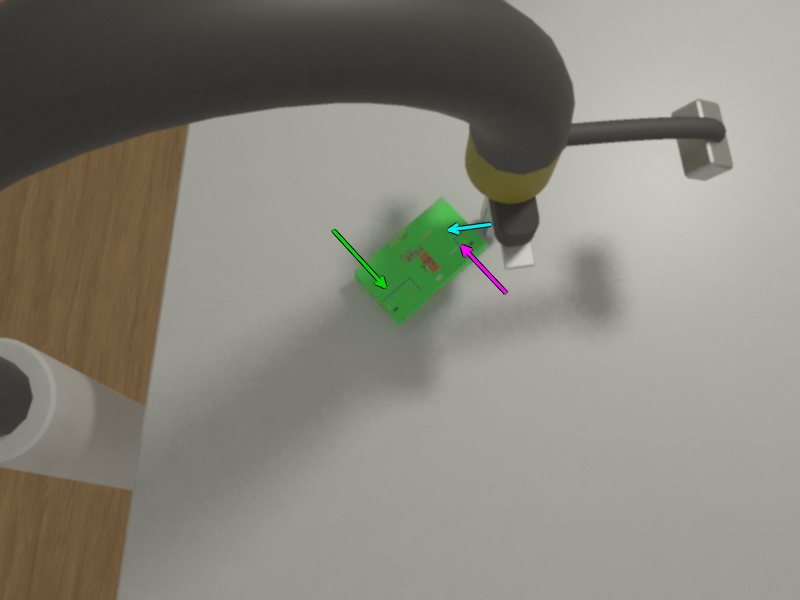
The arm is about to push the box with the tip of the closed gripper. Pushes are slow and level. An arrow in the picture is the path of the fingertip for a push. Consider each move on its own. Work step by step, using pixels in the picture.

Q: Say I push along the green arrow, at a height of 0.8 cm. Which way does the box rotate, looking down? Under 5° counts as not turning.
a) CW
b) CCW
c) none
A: Center of mass: (420, 261)
Path: (333, 231) to (384, 286)
Looking along the push, its line passes 3.2 cm right of the center of mass.
Pushing on the right turns it counterclockwise.
Answer: b

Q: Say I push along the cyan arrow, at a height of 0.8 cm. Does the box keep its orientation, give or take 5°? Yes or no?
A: Center of mass: (420, 261)
Path: (490, 224) to (449, 229)
Looking along the push, its line passes 2.2 cm right of the center of mass.
Pushing on the right turns it counterclockwise.
Answer: No
